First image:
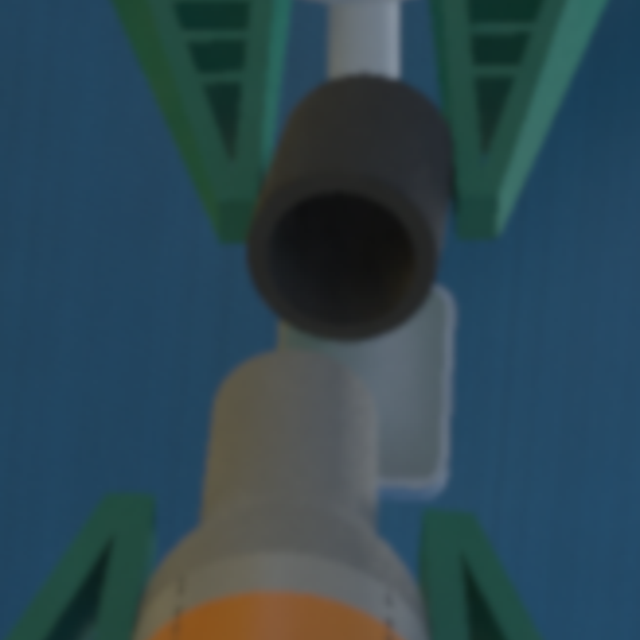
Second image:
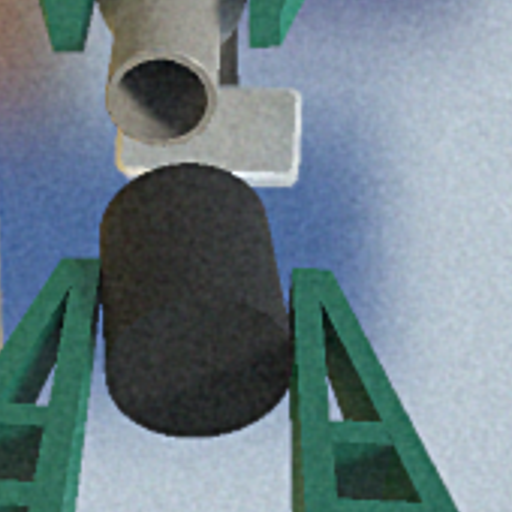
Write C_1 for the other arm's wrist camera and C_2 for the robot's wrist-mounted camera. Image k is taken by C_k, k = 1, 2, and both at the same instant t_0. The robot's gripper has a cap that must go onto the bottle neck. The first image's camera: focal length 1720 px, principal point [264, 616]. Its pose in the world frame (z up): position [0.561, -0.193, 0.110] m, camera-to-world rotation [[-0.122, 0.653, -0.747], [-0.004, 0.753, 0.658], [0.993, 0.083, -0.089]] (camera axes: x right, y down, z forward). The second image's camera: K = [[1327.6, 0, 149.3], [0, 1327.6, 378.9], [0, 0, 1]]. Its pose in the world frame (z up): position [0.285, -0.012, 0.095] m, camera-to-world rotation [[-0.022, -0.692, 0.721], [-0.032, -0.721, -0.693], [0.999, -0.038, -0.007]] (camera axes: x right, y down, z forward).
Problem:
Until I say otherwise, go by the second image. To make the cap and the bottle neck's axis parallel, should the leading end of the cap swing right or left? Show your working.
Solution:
Leading end at [183, 232]
20 mm back along its center line: [197, 347]
If it were straight, that would be at [176, 349]
The difference has a component of 20.8 px right
At about 9.53 px/mm, that's 20.8 / 9.53 = 2.2 mm
Its rear end leans asin(2.2 / 20) = 6° that way, so its leading end points left
Final answer: Right
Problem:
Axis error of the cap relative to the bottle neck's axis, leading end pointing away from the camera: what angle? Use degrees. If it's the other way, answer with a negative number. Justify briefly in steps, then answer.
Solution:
If it were straight, the cap would be seen about 38° from end-on
It's seen about 37° from end-on
Its rear end leans 38 - 37 = 1° closer to the camera, so its leading end points farther from the camera
Final answer: 1
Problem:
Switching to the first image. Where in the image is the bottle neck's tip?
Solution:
[294, 416]
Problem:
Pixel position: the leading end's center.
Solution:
[341, 260]
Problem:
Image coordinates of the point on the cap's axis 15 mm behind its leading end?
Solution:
[357, 193]
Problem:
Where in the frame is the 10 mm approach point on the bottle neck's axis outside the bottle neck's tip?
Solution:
[297, 356]
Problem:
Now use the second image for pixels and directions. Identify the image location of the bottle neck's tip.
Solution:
[161, 100]
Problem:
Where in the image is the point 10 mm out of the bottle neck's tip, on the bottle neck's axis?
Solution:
[157, 144]
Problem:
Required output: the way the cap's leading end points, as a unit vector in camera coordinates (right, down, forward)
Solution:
[-0.05, -0.68, 0.73]
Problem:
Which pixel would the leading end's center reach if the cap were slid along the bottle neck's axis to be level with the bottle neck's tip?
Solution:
[191, 109]
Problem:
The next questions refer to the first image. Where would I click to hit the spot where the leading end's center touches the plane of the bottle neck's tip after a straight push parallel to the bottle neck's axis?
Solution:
[337, 404]
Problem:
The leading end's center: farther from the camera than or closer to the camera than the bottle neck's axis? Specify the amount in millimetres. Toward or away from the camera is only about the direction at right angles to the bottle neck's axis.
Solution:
1.5 mm closer
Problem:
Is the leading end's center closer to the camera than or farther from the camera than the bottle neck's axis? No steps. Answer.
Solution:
Closer
